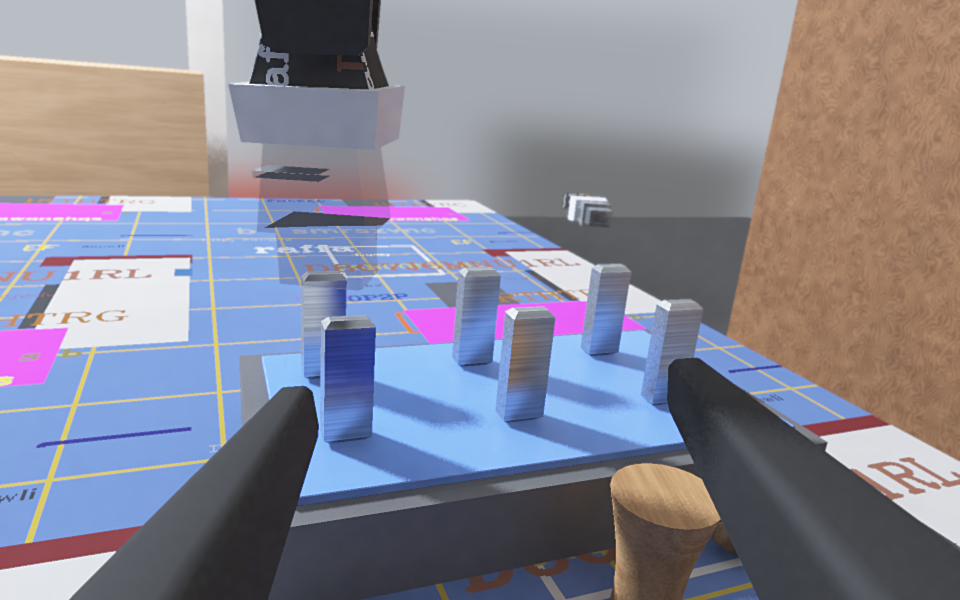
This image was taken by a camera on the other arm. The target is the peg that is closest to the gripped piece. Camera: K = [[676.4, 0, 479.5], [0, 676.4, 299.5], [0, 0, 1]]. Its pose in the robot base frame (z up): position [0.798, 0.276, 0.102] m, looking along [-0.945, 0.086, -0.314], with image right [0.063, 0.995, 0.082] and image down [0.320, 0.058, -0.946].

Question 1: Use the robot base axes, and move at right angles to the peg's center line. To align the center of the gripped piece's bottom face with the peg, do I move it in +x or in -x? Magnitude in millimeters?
0.1 mm +x
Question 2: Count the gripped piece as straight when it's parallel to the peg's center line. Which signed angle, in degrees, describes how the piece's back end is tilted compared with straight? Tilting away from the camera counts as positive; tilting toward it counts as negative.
-2°
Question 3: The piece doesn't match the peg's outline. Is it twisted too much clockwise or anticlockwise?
clockwise
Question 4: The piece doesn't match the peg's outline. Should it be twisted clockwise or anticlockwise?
anticlockwise
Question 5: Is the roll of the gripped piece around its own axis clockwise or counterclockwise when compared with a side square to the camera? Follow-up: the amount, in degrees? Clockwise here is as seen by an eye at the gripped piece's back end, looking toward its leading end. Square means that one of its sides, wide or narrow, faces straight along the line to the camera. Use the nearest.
21 degrees clockwise
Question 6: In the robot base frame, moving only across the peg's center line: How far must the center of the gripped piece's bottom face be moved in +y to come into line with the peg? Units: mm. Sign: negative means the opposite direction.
4.1
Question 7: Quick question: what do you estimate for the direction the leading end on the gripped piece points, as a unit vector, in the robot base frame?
[-0.04, 0.05, -1.00]
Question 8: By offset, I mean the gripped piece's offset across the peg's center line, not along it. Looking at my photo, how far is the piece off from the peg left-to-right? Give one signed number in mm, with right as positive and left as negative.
-4.0 mm
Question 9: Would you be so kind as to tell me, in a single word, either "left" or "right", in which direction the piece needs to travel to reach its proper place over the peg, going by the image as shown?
right
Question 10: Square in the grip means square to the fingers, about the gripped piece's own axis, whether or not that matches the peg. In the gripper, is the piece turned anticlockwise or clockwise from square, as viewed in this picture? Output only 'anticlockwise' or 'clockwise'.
clockwise
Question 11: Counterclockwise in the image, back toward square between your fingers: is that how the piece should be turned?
Yes
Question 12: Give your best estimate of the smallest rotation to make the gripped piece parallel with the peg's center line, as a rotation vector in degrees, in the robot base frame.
[-3, -2, 0]
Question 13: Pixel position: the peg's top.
[348, 318]
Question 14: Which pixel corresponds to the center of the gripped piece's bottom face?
[329, 278]
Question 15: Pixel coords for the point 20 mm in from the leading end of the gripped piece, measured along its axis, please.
[325, 182]
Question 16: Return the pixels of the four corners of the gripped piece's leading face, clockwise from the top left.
[277, 284], [301, 266], [378, 272], [361, 291]
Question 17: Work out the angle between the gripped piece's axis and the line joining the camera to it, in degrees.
71
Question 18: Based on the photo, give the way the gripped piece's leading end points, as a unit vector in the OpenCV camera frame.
[-0.04, 0.94, 0.35]
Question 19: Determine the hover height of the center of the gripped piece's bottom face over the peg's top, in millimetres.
8.5
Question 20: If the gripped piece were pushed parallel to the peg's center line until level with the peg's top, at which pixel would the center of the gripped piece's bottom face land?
[329, 317]
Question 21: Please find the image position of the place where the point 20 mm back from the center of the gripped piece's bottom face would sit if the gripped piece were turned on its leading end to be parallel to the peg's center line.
[331, 181]
